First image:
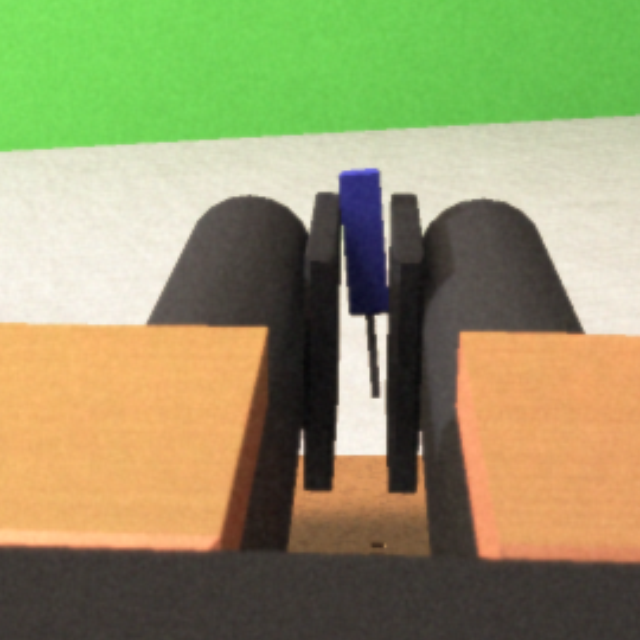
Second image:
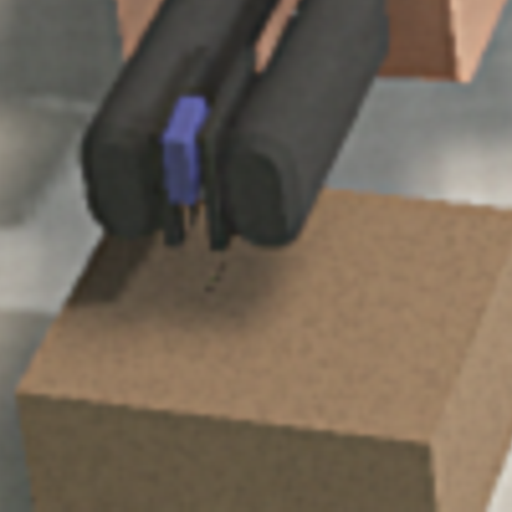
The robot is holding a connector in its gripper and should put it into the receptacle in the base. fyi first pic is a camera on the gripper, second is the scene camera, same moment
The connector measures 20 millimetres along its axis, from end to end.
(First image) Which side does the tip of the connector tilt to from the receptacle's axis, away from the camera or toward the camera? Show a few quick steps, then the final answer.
Tip at (375, 392)
10 mm back along its center line: (367, 282)
If it were straight, that would be at (375, 283)
The difference has a component of 2.9 px away from the camera
At about 2.42 px/mm, that's 2.9 / 2.42 = 1.2 mm
Its top leans asin(1.2 / 10) = 7° that way, so its tip points toward the camera
Answer: toward
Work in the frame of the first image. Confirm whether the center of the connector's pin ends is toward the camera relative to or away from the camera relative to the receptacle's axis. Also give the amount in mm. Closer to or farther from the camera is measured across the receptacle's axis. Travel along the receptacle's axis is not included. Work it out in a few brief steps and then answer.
The first image: tip at (375, 392), receptacle at (377, 555)
The second image: tip at (194, 219), receptacle at (214, 277)
Let g be the gap along the axis, d the offset away from the first image's camera, and s the offset to the right in the first image
s ≈ 0.0 mm
In the first image it looks 14.5 mm out along the axis: 0.92 g + 0.39 d = 14.5
In the second image it looks 8.2 mm out along the axis: 0.78 g - 0.58 d + 0.24 s = 8.2
Solving: g = 13.9 mm, d = 4.5 mm
Answer: away, 4.5 mm
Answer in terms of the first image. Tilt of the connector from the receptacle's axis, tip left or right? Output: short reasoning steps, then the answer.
Tip at (375, 392)
10 mm back along its center line: (367, 282)
If it were straight, that would be at (375, 283)
The difference has a component of 7.3 px left
At about 11.34 px/mm, that's 7.3 / 11.34 = 0.6 mm
Its top leans asin(0.6 / 10) = 3° that way, so its tip points right
Answer: right
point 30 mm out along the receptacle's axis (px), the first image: (374, 224)
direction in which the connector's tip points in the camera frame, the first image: [0.08, 0.99, 0.15]
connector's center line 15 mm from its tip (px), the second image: (186, 143)
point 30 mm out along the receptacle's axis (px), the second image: (192, 107)
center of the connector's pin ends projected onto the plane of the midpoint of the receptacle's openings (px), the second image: (205, 297)
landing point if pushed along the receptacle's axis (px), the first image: (377, 536)
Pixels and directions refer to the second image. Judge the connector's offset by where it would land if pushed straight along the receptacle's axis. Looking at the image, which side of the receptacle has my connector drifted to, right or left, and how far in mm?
Left, 1.6 mm
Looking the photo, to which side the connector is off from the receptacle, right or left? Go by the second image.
Left
